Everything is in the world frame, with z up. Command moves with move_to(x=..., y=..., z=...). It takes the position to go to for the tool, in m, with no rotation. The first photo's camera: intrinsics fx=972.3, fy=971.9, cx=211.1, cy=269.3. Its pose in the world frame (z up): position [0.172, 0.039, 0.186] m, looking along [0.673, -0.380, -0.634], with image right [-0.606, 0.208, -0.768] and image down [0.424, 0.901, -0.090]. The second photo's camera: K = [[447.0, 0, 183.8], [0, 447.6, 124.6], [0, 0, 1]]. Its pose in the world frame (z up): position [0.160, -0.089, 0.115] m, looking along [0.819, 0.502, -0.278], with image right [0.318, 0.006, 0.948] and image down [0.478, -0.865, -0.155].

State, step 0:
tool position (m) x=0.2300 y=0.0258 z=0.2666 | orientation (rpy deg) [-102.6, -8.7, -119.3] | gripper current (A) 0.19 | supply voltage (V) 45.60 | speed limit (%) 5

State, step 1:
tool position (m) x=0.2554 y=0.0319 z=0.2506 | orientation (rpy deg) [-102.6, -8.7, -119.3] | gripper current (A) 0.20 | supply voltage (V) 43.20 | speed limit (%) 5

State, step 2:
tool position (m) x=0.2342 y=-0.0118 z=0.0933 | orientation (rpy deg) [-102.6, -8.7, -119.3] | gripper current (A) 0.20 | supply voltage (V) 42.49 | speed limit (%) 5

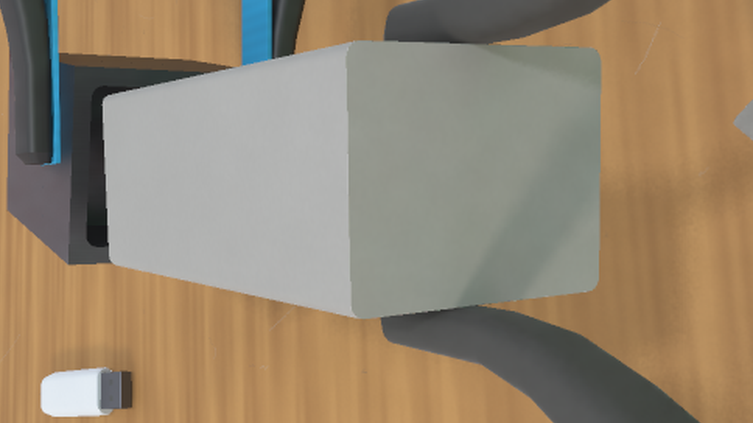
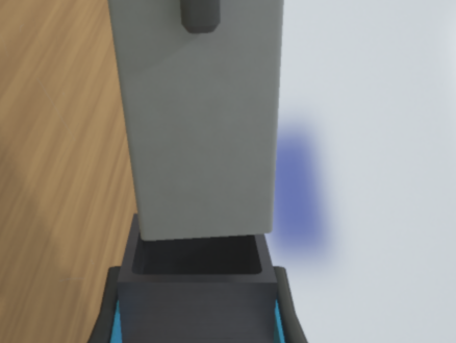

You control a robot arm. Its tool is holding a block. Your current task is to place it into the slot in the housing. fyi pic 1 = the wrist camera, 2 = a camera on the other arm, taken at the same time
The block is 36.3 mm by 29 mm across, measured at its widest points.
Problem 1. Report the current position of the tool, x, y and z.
x=0.2342 y=-0.0118 z=0.0933
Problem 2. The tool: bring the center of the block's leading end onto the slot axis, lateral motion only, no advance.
move_to(x=0.2340, y=-0.0112, z=0.0909)
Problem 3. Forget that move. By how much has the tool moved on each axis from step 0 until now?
x=0.0042 y=-0.0376 z=-0.1733
